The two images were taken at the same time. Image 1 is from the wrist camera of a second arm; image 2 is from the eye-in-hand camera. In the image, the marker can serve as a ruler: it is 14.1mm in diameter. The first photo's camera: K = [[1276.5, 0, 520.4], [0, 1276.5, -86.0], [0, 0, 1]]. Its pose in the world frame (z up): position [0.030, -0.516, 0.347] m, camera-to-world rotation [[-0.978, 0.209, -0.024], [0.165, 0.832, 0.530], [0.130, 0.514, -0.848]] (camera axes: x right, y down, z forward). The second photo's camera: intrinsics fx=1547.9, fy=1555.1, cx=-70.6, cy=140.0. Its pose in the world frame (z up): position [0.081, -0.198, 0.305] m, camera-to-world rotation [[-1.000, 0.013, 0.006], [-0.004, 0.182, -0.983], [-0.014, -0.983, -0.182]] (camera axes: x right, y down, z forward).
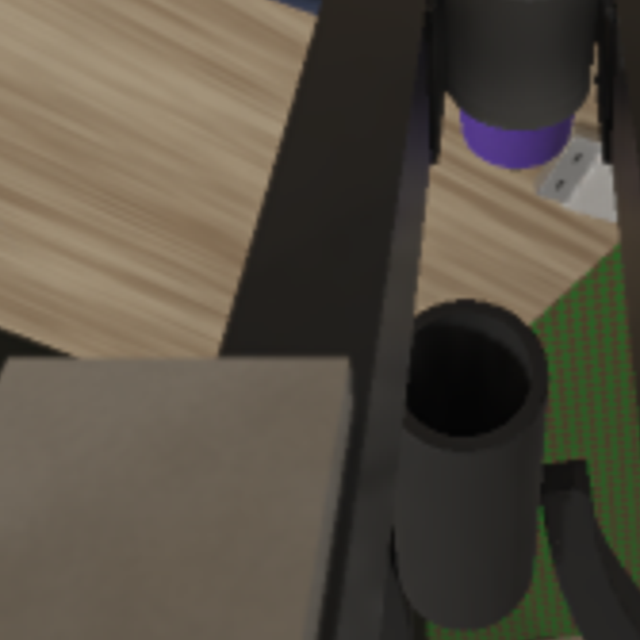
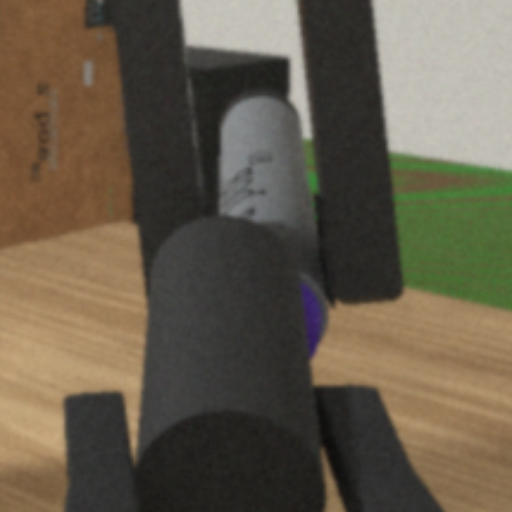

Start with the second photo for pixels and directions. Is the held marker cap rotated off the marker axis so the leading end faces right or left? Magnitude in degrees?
0°
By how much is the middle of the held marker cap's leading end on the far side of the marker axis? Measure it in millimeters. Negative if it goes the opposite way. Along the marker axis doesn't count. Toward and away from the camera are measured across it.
-17.5
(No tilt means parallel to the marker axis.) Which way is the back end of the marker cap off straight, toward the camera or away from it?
Away from the camera, by 3°.
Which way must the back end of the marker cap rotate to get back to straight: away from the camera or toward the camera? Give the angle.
Toward the camera, 3°
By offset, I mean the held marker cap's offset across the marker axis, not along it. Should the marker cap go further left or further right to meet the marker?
right
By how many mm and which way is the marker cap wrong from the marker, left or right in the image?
6.6 mm left
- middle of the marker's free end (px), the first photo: (515, 156)
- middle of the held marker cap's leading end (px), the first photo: (464, 372)
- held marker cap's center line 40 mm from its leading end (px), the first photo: (465, 525)
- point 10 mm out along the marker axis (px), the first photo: (512, 211)
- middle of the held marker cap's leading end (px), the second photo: (224, 282)
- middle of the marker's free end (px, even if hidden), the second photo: (275, 351)
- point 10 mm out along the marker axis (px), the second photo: (277, 382)
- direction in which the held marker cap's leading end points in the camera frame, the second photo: [0.17, -0.35, 0.92]
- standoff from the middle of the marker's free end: 16.7 mm
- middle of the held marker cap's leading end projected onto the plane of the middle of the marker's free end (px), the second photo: (225, 238)
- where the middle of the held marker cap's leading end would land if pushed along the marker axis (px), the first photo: (465, 282)
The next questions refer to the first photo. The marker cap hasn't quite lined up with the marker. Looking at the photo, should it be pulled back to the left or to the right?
It should be pulled back to the right.
